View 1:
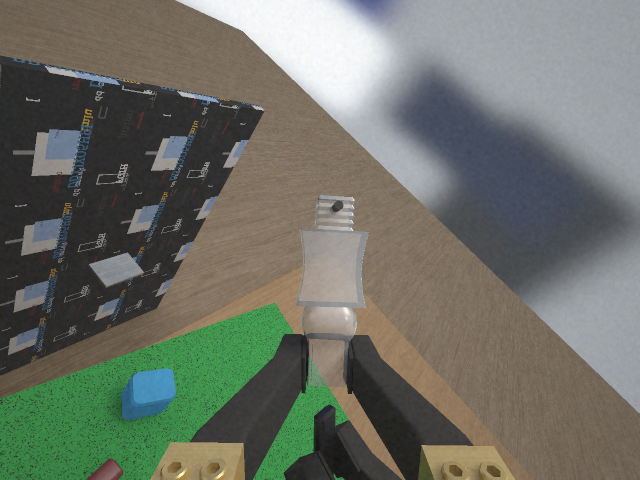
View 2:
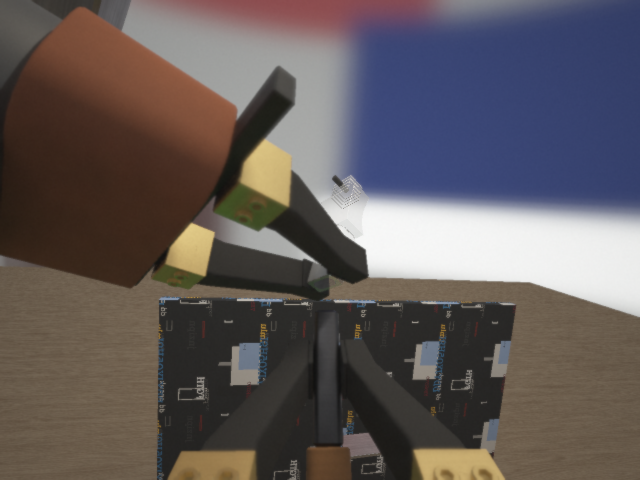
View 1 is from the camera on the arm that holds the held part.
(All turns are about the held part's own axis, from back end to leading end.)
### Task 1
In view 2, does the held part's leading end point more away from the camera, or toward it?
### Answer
toward
